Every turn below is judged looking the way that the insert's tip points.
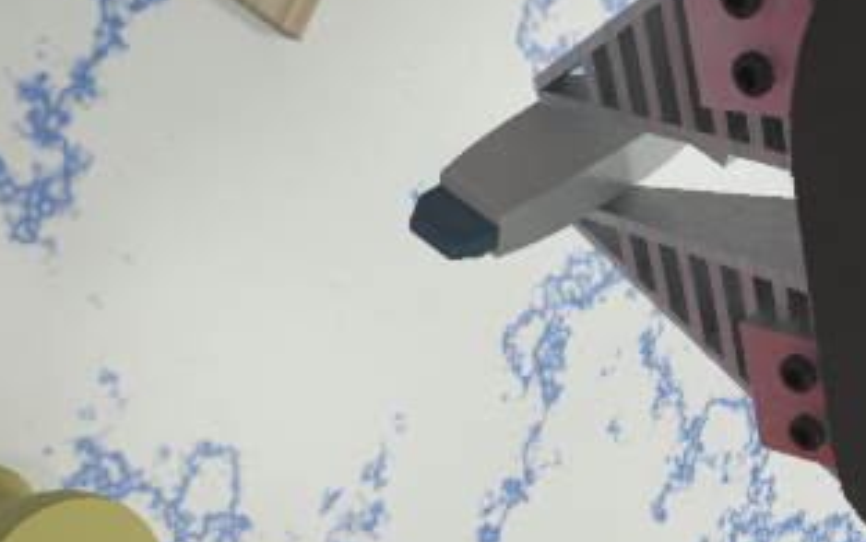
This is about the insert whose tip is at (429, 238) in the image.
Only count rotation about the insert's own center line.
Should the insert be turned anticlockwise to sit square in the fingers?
No
